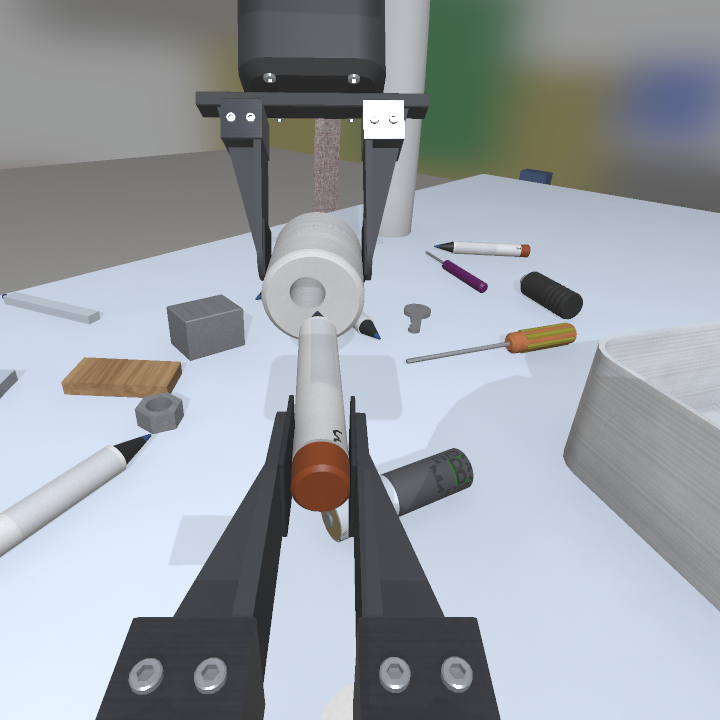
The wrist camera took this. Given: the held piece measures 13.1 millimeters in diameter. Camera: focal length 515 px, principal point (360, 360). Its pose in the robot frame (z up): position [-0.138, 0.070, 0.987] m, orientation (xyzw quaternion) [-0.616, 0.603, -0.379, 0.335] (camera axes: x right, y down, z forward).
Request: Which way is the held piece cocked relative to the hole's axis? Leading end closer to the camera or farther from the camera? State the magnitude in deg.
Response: 5.9° farther

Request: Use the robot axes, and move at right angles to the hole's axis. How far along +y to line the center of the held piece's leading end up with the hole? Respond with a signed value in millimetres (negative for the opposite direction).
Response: +4.3

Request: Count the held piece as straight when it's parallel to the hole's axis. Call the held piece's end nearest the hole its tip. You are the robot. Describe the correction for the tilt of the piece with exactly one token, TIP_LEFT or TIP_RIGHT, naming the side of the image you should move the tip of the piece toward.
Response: TIP_RIGHT

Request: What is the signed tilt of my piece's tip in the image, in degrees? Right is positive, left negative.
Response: -2.4°

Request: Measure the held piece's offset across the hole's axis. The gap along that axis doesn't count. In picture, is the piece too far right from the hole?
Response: Yes

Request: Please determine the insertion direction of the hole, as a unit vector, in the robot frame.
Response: [1.00, 0.01, 0.06]

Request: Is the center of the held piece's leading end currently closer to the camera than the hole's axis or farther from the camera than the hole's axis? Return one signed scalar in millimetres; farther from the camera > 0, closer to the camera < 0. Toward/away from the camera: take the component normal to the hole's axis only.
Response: +3.5

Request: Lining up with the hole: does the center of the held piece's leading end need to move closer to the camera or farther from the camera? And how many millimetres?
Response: 3.5 mm closer

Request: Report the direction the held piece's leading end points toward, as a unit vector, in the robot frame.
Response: [1.00, 0.06, -0.03]
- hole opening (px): (307, 293)
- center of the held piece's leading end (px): (317, 312)
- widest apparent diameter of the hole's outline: 36 px
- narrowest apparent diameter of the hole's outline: 32 px
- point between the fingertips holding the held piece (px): (322, 430)
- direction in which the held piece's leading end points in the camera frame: [-0.08, -0.46, 0.88]
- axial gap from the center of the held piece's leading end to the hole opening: 8.3 mm
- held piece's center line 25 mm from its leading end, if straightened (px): (314, 346)
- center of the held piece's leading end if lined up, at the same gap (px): (306, 302)
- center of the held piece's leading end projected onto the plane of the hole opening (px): (318, 302)
